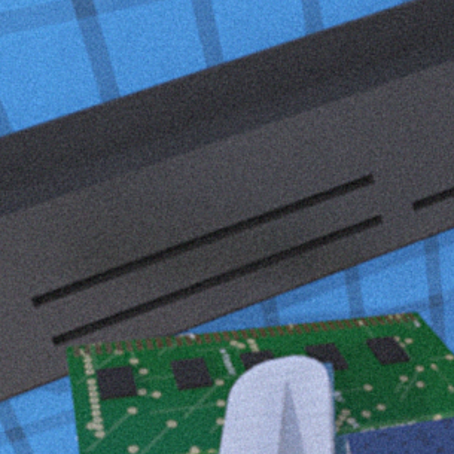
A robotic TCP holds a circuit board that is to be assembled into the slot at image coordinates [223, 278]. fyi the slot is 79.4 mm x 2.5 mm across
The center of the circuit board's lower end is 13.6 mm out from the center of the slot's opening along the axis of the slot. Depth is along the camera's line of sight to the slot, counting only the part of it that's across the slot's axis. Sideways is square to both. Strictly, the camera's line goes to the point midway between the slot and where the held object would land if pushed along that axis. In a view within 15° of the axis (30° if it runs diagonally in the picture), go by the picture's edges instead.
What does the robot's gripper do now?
Swing the circuit board's back end 5° closer to the camera, pivoting on its leading end. Twist it 20° counterclockwise, as seen from its back end. Move the circuit board 0.0015 m left and 0.0077 m closer to the camera. Then slide it straight in.
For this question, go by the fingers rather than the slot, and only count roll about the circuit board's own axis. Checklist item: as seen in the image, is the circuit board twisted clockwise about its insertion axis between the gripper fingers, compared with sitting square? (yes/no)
Yes
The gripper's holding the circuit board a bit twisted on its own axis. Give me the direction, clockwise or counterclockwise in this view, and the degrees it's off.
Clockwise, 20°
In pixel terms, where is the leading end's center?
(256, 330)
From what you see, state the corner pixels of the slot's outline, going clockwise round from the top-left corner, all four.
(54, 336), (377, 215), (379, 224), (59, 345)
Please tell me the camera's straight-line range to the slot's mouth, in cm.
16.3 cm
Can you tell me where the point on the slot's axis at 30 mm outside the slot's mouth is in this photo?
(255, 344)
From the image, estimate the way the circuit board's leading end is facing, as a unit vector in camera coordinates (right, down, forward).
[-0.33, -0.50, 0.80]
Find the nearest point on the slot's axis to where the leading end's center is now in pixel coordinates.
(236, 305)
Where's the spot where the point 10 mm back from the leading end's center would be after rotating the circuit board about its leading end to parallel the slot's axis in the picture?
(267, 353)
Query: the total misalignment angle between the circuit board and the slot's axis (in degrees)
5
